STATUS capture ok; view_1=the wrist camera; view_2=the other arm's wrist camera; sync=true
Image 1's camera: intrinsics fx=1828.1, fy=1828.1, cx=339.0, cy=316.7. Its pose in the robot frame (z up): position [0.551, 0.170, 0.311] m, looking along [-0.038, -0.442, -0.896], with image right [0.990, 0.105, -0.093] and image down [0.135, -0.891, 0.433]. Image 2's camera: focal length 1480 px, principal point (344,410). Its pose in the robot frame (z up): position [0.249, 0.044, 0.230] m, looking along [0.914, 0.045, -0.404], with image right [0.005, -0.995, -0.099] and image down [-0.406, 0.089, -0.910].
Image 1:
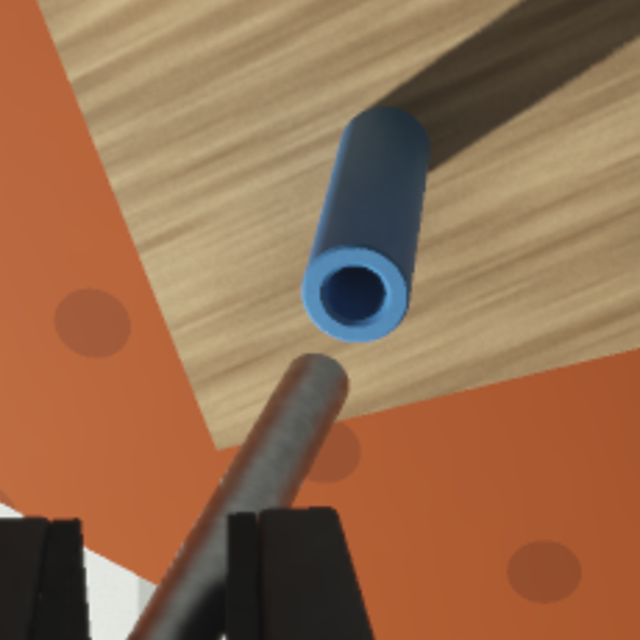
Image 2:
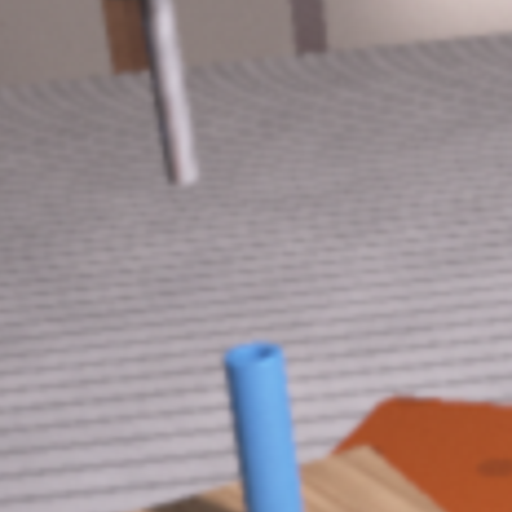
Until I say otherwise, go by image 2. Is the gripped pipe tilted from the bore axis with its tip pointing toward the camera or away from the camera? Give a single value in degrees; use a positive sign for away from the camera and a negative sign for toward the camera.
8
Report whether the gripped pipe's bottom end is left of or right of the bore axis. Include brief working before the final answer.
Tip at (183,178), bore at (252,353)
Gap along the axis ≈ 39.9 mm
Pushed straight in, it lands at (210,359)
Its miss has a component of 43.0 px left
Scale that way ≈ 4.67 px/mm
Offset = 43.0 / 4.67 = 9.2 mm
=> Left
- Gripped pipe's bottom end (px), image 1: (317,382)
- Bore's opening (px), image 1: (355,295)
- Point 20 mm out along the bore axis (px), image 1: (340,372)
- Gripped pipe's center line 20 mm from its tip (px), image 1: (260,485)
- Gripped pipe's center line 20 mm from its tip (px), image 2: (168,83)
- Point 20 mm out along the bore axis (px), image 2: (240,264)
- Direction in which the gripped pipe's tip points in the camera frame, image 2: [0.09, 0.84, 0.53]
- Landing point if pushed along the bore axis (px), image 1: (352,223)
